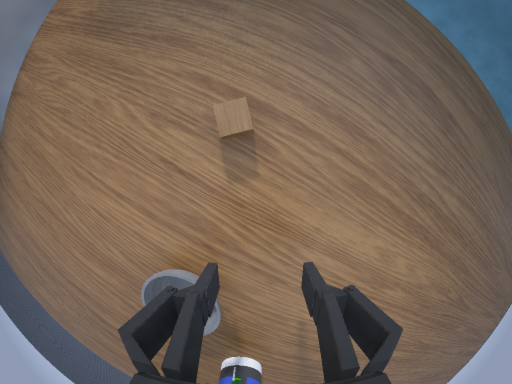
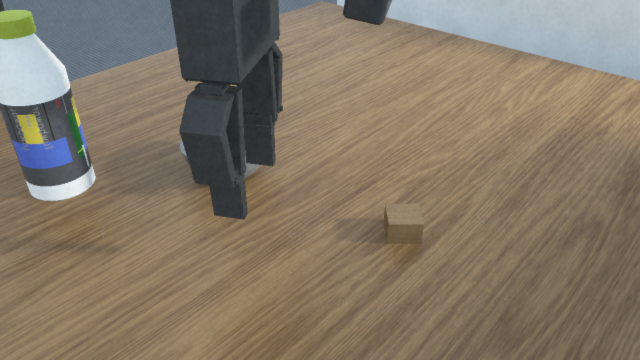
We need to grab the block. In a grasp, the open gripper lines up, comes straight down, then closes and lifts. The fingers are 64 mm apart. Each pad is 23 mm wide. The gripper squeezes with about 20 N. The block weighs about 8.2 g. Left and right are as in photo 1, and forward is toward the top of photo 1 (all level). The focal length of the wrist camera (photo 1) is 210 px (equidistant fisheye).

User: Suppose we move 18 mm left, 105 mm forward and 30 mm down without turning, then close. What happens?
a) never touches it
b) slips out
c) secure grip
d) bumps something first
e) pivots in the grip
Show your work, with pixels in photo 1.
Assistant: Open fingertips: (199, 138) and (277, 136)
Their height above the table: 11 mm
Way in: clear.
The fingers overlap it by 8 mm from their tips.
Width at the pads: 28 mm
Once gripped, the pads press on it about 5° from head-on.
Weight: about 8.2 g
Center of mass: (234, 119), 10 mm horizontally from the middle of where it's gripped
The pads can hold that.
Answer: c
